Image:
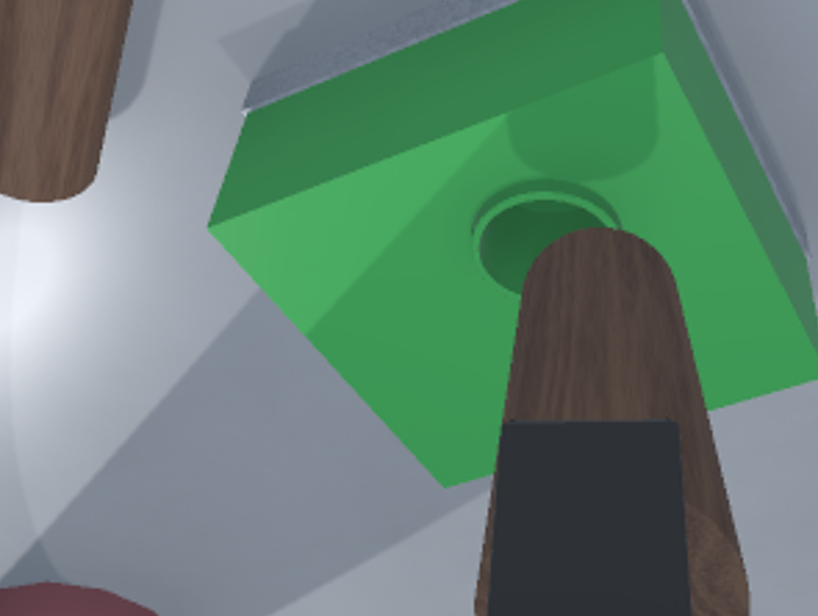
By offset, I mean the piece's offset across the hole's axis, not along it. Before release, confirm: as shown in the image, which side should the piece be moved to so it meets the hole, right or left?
Left

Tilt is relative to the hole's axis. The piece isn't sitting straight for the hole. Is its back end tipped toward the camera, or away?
Toward

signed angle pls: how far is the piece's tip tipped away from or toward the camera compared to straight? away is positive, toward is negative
+27°

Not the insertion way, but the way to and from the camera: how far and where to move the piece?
18.3 mm farther from the camera

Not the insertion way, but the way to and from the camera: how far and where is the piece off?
18.3 mm too close to the camera
